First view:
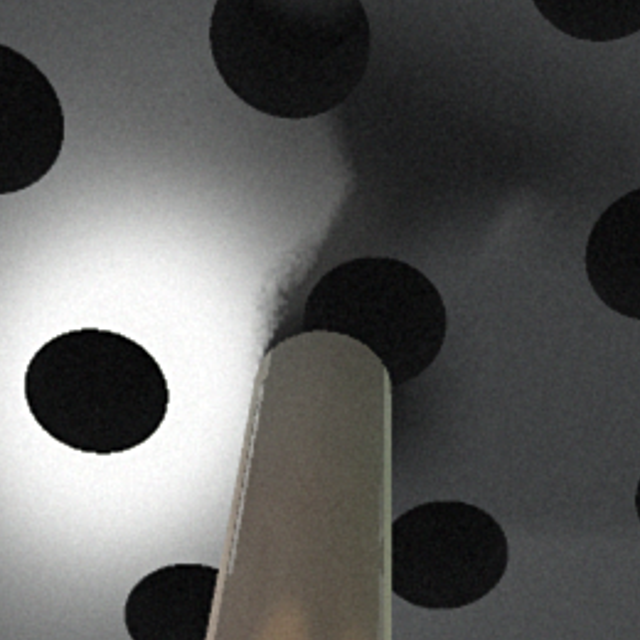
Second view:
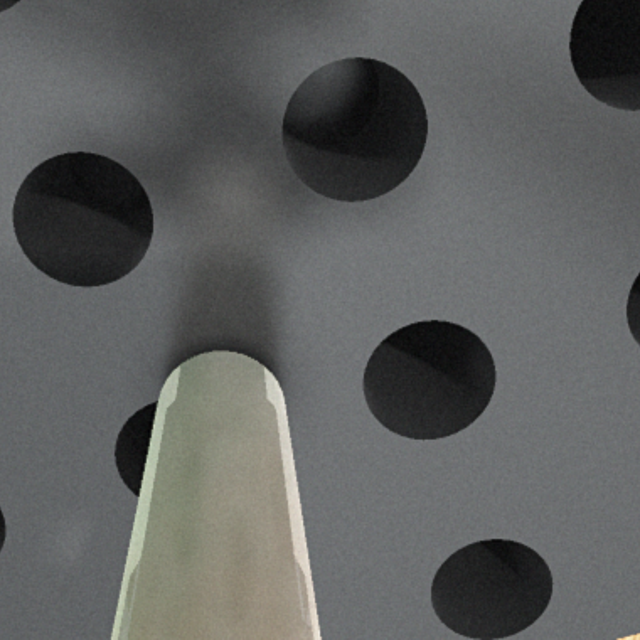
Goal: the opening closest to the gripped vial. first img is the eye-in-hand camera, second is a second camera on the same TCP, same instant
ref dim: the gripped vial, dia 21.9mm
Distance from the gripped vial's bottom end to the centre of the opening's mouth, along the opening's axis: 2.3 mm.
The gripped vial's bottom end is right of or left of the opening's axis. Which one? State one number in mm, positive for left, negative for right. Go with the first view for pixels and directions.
8.0
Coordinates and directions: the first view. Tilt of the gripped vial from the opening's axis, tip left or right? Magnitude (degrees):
right, 0.6°
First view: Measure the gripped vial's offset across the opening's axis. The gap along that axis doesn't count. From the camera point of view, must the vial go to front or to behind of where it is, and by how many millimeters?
To front, 10.6 mm
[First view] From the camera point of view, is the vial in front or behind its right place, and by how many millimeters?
Behind, 10.6 mm
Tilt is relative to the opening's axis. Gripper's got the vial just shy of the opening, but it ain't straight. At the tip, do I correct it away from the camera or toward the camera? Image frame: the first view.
Away
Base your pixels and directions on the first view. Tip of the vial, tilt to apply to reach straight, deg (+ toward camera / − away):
-4.2°
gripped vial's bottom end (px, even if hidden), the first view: x=322, y=388
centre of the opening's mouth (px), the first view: x=374, y=324
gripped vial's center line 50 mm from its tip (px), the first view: x=304, y=593
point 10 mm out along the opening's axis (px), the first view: x=375, y=350
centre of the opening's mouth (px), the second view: x=179, y=455
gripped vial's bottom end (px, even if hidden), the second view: x=221, y=408
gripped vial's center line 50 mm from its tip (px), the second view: x=217, y=595
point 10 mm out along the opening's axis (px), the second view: x=175, y=488
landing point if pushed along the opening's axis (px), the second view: x=221, y=402
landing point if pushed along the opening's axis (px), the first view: x=323, y=381
